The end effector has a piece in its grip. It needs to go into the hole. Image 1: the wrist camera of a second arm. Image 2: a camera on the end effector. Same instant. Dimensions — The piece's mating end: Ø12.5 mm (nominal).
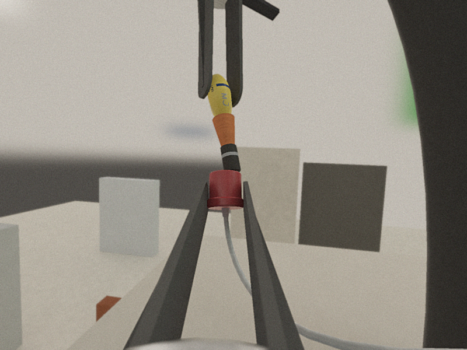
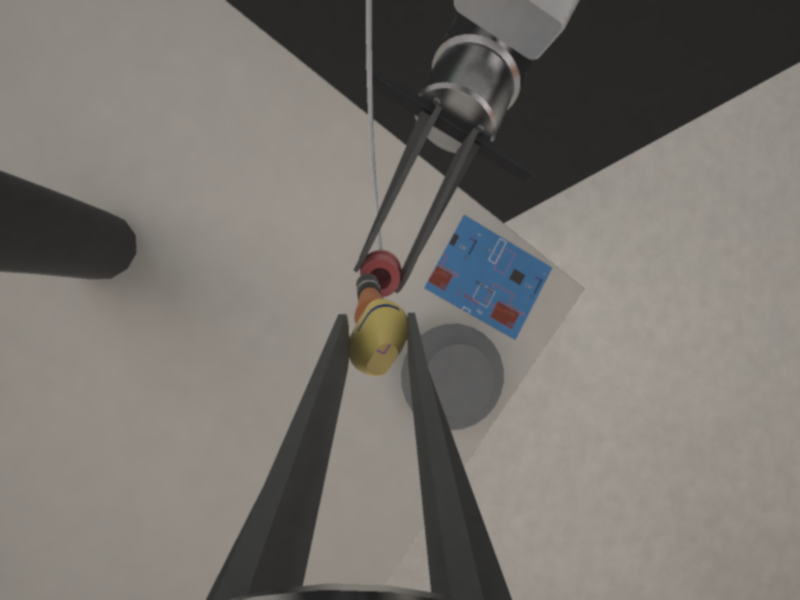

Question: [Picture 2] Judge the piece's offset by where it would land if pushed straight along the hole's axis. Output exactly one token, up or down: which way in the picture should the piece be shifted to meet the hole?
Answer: up

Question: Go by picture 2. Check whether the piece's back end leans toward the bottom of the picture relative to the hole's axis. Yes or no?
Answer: Yes

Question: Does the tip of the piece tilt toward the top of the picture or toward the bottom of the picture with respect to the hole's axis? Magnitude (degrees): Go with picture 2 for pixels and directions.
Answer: Up, 6°

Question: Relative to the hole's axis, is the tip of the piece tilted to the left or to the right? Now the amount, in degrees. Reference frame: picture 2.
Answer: Left, 7°

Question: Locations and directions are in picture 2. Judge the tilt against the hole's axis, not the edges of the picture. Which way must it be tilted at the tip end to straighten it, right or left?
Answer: right
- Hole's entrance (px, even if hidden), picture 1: [225, 174]
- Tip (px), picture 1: [232, 171]
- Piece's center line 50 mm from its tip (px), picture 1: [222, 112]
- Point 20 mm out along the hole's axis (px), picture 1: [225, 147]
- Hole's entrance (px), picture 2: [380, 278]
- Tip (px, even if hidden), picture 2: [367, 283]
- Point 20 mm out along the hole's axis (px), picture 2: [379, 288]
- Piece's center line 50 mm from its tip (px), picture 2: [375, 322]
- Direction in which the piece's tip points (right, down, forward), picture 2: [-0.15, -0.37, 0.92]
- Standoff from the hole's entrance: 2.9 mm
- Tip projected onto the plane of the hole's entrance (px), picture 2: [367, 282]
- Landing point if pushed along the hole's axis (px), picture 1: [232, 175]

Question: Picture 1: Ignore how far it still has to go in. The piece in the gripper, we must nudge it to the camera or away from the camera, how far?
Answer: To the camera, 5.1 mm.
